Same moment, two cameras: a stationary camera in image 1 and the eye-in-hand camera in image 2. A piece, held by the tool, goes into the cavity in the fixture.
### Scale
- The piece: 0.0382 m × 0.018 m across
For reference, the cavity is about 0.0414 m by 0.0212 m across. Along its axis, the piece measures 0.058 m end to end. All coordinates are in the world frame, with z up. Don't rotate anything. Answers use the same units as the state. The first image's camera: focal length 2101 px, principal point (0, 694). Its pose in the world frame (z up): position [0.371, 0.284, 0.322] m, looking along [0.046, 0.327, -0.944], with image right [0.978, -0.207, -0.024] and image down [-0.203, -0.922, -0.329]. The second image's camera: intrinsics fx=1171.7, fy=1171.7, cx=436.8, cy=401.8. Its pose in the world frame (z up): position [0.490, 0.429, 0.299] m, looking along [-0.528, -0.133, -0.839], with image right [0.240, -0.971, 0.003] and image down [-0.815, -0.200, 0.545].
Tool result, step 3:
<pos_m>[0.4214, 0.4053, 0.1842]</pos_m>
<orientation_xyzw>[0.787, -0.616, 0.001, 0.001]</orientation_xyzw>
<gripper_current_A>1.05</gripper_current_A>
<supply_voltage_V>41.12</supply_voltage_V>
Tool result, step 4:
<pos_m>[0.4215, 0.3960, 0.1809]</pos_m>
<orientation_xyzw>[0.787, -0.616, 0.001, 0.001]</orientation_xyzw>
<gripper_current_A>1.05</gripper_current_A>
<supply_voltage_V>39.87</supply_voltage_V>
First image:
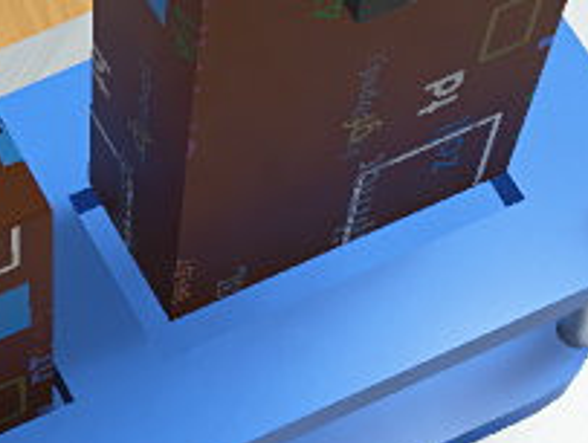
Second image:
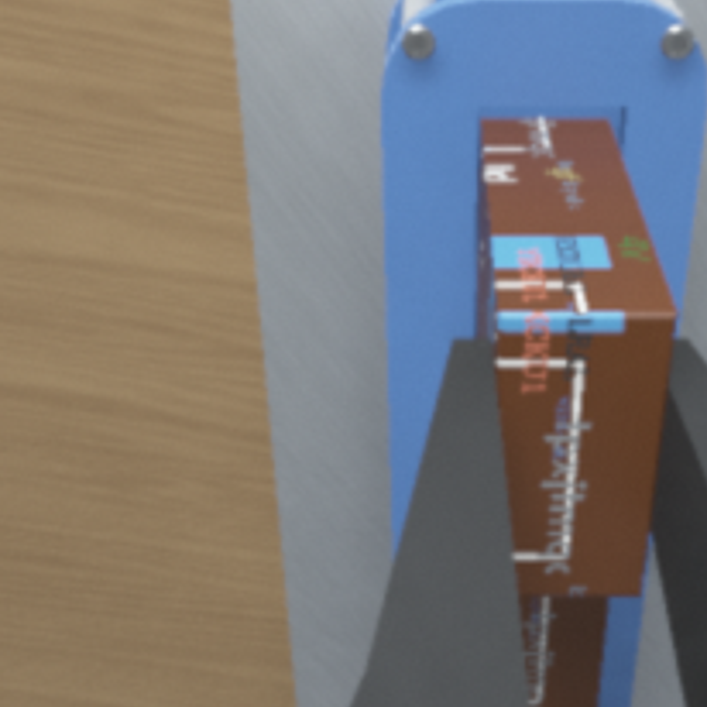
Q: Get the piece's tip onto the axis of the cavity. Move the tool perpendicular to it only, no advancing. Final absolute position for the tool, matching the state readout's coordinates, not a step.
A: [0.4212, 0.3946, 0.1809]
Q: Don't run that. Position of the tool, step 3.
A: [0.4214, 0.4053, 0.1842]
